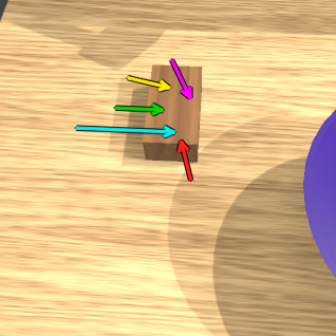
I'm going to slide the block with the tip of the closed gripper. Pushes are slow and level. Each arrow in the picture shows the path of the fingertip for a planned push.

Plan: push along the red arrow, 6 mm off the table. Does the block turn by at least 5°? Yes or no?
No
